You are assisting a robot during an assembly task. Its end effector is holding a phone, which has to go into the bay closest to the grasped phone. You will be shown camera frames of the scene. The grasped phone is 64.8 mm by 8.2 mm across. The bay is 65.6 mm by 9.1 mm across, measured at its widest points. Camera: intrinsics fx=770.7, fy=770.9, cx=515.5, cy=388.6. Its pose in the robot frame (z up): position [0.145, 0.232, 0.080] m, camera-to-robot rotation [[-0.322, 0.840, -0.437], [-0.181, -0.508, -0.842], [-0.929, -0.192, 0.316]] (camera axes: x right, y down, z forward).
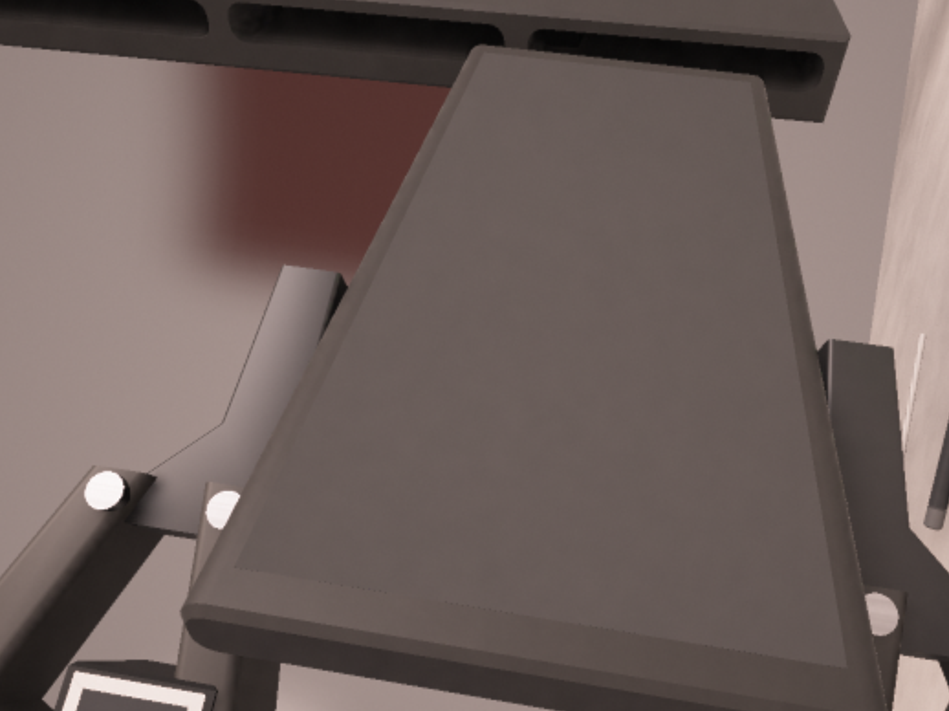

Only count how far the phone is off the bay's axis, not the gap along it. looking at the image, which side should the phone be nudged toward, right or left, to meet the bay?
right

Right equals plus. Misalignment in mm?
-12.4 mm

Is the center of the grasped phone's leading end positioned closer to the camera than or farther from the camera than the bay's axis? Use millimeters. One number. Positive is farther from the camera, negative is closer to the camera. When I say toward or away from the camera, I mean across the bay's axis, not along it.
1.2

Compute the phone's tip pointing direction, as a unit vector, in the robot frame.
[-0.94, -0.28, 0.22]

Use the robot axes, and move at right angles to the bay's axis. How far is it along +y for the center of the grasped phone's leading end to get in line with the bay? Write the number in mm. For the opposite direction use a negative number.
-0.2

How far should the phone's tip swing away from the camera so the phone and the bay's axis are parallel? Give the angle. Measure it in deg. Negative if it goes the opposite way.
1

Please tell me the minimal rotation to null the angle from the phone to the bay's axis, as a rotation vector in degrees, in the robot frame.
[0, 0, 1]

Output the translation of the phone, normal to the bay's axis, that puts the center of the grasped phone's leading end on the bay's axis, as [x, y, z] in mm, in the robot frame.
[-2.8, -0.2, -12.2]

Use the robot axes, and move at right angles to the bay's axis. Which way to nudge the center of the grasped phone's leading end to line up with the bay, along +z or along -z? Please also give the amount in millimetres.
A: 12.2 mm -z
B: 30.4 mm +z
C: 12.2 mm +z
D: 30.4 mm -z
A

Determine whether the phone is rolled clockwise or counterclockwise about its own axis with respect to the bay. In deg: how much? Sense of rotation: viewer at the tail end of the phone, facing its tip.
clockwise, 1°

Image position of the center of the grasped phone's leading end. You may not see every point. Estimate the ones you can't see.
(614, 77)

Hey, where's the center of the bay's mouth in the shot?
(672, 61)

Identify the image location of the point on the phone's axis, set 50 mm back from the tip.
(596, 191)

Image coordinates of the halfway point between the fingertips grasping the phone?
(577, 320)

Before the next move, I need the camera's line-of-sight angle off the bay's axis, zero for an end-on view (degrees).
20°

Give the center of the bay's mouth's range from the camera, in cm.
19.0 cm

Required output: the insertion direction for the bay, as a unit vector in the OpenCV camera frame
[0.15, -0.67, 0.72]

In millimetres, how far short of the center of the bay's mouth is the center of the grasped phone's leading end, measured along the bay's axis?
7.0 mm

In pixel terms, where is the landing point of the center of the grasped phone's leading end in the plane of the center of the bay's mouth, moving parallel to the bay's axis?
(616, 65)

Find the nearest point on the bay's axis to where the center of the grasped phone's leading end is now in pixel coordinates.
(672, 73)

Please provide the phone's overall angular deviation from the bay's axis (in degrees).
1°
